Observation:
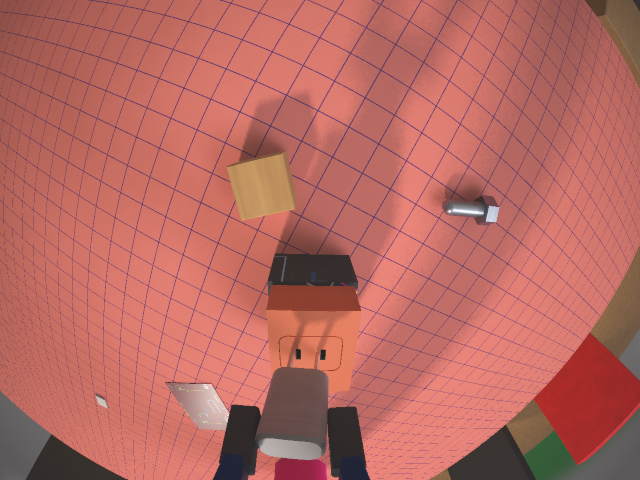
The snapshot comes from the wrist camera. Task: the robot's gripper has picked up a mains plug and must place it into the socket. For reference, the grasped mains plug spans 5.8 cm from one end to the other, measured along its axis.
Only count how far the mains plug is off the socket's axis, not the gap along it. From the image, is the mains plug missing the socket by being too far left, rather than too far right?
Yes
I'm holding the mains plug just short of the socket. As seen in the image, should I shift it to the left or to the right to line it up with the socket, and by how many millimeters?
To the right, 3 mm
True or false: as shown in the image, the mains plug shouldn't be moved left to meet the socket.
True
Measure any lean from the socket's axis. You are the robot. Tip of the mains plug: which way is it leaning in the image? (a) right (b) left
a
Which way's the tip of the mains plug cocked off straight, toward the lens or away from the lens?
Away
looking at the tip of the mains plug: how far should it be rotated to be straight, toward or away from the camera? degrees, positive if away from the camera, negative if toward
-6°
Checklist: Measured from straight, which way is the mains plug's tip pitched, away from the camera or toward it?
The tip is pitched 6° away from the camera.
